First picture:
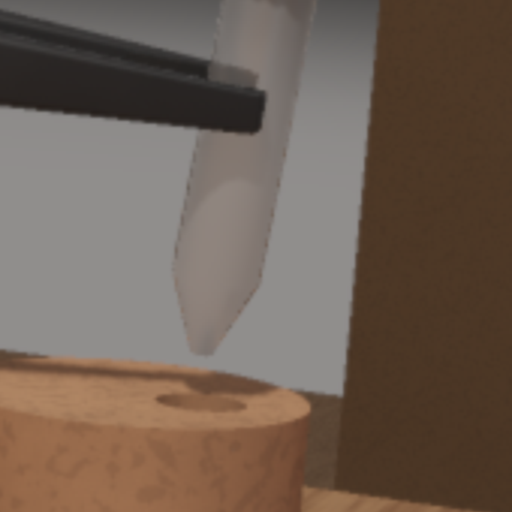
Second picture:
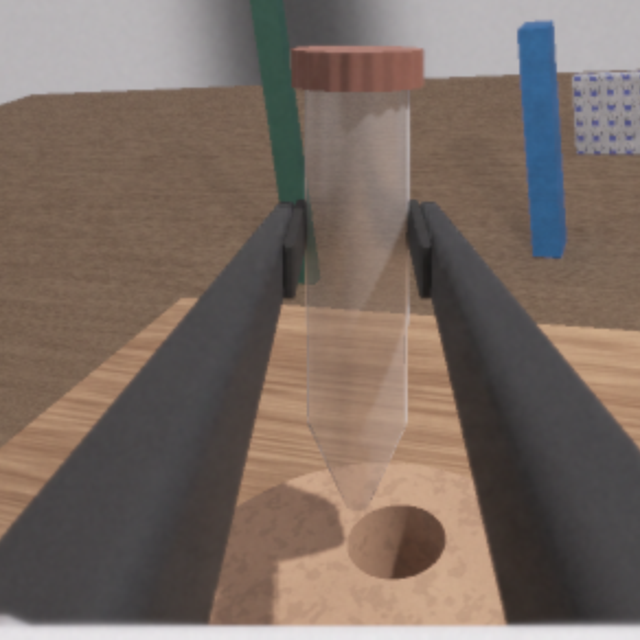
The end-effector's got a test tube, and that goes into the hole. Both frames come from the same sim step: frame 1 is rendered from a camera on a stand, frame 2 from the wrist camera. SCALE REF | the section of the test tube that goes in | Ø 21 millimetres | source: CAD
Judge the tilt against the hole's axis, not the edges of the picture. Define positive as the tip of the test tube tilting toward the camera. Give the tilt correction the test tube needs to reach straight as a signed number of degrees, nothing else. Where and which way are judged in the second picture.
-5
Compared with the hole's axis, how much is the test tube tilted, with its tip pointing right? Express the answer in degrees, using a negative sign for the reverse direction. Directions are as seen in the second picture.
-7
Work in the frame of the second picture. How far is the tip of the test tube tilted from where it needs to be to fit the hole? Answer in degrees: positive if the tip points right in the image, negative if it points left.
-7°
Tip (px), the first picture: (200, 352)
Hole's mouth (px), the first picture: (201, 402)
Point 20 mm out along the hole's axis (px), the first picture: (208, 318)
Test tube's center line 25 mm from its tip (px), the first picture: (220, 251)
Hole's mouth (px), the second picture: (396, 540)
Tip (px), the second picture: (357, 502)
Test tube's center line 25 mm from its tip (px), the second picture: (357, 392)
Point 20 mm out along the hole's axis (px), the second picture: (386, 459)
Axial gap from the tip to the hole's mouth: 10.6 mm
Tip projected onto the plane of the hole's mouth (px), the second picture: (362, 545)
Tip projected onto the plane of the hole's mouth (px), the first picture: (197, 396)
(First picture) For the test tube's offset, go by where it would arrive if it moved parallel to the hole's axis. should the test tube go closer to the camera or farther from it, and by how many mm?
closer to the camera, 7.2 mm
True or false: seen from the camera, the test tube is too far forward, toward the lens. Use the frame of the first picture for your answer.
False
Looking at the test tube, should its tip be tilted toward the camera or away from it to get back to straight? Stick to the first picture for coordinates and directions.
toward
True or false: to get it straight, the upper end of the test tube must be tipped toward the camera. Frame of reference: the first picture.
False
